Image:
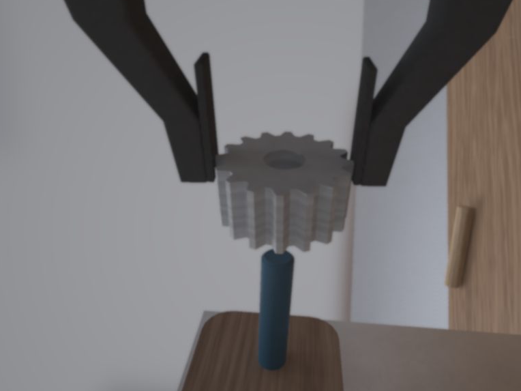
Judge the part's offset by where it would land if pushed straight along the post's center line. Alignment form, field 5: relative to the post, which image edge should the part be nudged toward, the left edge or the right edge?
Left edge
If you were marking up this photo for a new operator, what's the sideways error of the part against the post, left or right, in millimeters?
Right, 0.9 mm
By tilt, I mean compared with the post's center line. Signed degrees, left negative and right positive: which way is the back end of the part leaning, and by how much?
-2.1°
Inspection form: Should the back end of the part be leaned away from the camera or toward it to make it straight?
The back end should be leaned 6.4° away from the camera.
